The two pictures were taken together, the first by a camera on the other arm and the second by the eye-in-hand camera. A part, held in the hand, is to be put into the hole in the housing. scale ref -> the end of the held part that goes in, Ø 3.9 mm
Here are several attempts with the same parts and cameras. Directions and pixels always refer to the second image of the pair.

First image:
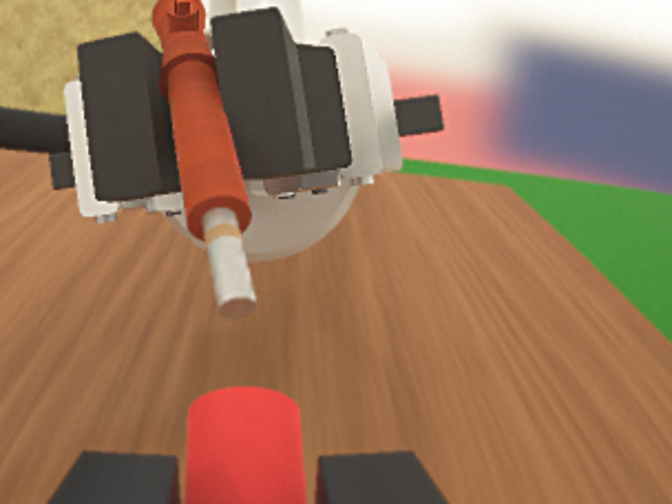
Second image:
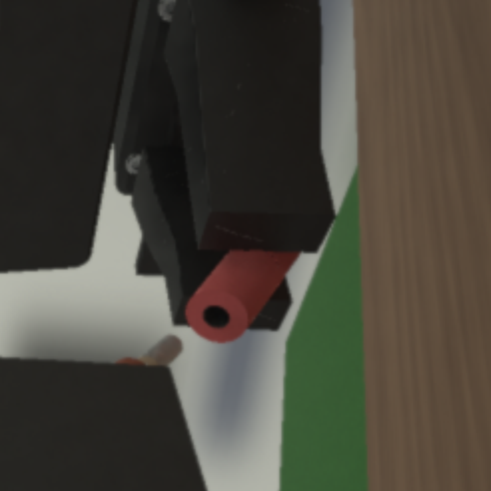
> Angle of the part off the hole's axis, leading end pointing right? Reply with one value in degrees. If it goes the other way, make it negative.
+6
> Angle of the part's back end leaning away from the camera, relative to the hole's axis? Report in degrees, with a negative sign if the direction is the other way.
-8
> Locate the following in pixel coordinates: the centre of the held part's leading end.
[171, 345]
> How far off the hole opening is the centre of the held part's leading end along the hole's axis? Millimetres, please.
10.6 mm

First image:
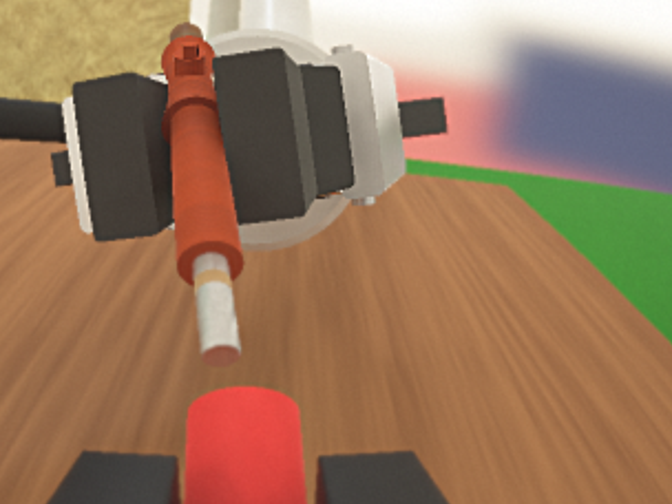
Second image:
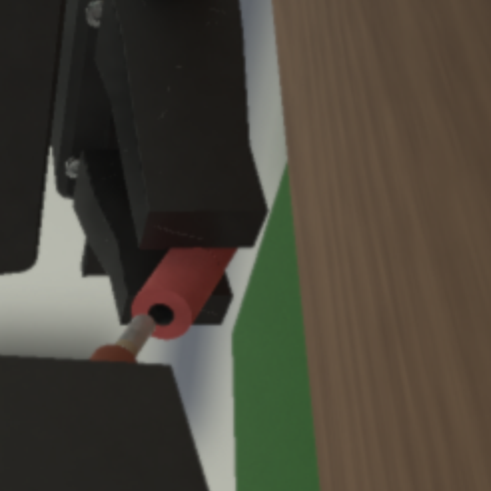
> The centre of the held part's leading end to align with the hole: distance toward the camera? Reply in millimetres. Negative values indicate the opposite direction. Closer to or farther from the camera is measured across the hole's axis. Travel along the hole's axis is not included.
-1.7
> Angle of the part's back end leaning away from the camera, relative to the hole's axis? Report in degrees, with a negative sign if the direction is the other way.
-6
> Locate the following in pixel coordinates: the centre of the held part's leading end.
[143, 324]
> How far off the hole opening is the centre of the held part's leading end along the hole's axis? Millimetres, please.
6.1 mm

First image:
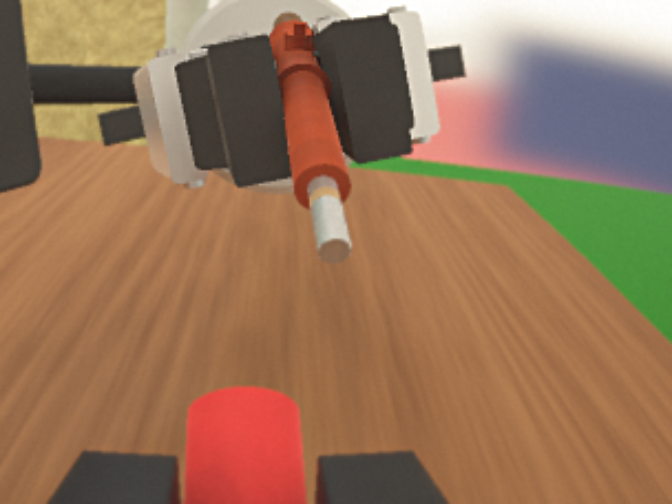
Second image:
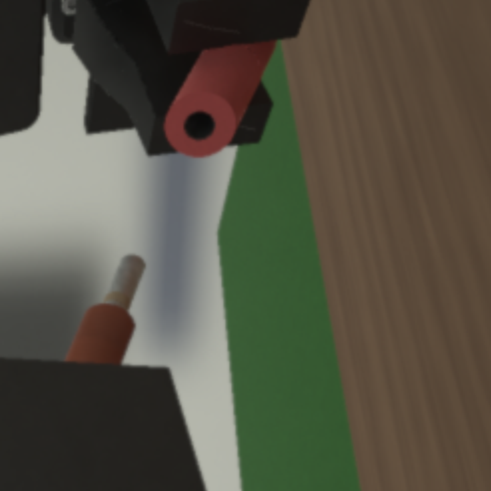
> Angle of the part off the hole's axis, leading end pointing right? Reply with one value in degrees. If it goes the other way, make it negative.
-4
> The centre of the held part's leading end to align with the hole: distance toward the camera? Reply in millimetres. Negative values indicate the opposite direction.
+10.5
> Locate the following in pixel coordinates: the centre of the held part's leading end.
[132, 264]
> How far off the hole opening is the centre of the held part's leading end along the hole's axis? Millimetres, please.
19.5 mm

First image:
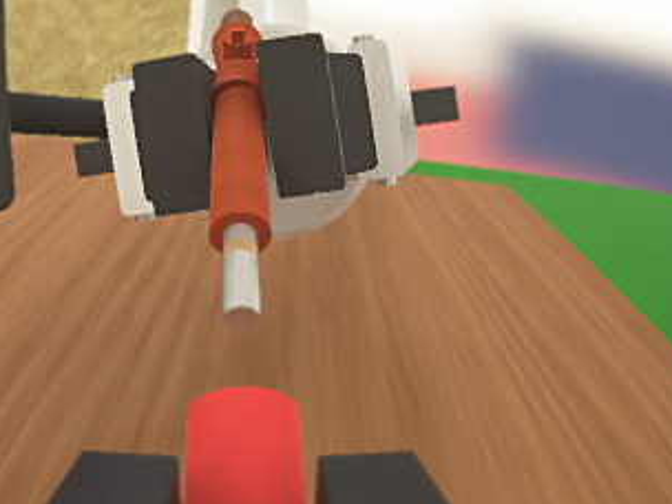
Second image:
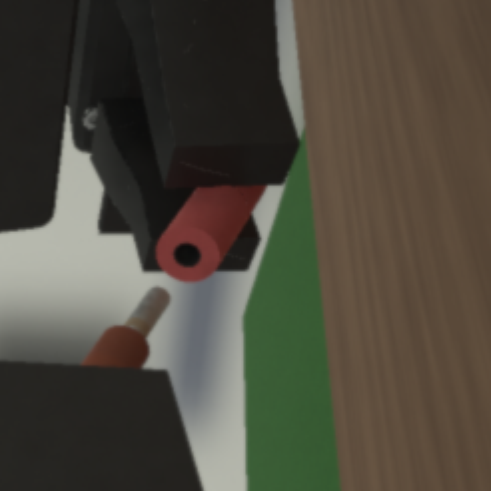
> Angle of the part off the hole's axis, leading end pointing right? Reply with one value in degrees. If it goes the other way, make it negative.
0
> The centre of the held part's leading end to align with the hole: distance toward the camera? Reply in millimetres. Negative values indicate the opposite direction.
0.0
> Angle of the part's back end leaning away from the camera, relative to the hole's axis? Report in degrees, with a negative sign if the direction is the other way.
0
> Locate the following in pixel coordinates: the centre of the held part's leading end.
[158, 297]
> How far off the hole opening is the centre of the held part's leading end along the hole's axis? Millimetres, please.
11.6 mm
